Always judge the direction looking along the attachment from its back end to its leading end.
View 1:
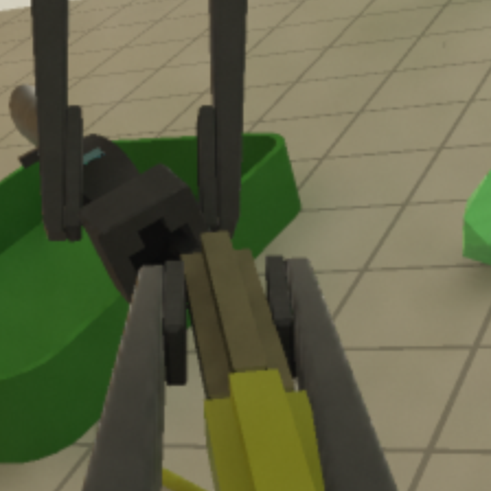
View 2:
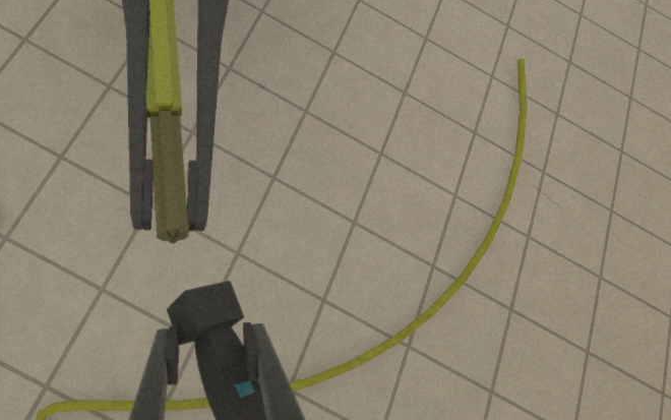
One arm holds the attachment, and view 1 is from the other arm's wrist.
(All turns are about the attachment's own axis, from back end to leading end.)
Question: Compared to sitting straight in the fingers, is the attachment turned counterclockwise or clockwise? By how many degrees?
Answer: 25.4° clockwise
